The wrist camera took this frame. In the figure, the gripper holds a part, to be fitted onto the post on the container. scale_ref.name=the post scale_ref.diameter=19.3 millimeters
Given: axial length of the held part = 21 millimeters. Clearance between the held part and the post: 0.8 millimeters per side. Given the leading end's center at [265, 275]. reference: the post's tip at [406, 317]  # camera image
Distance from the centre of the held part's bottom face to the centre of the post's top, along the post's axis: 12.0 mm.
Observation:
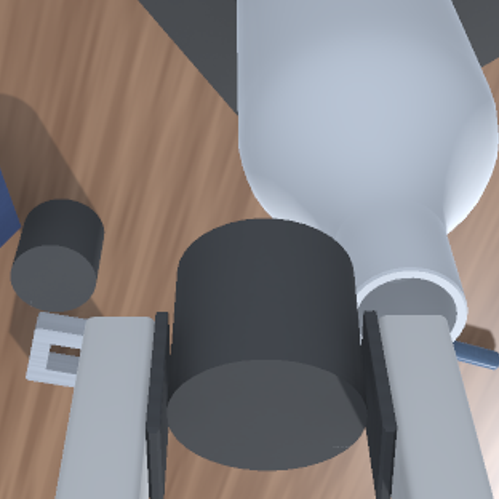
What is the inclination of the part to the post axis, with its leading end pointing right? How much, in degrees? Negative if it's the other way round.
3
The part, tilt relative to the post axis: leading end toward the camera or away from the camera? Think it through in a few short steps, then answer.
Leading end at [265, 275]
20 mm back along its center line: [266, 412]
If it were straight, that would be at [270, 391]
The difference has a component of 22.4 px away from the camera
At about 6.06 px/mm, that's 22.4 / 6.06 = 3.7 mm
Its tail end leans asin(3.7 / 20) = 11° that way, so its leading end points toward the camera
Final answer: Toward
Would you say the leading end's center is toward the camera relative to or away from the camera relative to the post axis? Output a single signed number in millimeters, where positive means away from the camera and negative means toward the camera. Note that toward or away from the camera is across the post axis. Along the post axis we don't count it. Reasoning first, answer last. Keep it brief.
Leading end at [265, 275], post at [406, 317]
Gap along the axis ≈ 12.0 mm
Pushed straight on, it lands at [262, 219]
Its miss has a component of 114.4 px toward the camera
Scale that way ≈ 5.12 px/mm
Offset = 114.4 / 5.12 = 22.3 mm
Final answer: -22.3
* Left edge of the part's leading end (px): [178, 282]
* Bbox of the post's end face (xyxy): [345, 269, 467, 363]
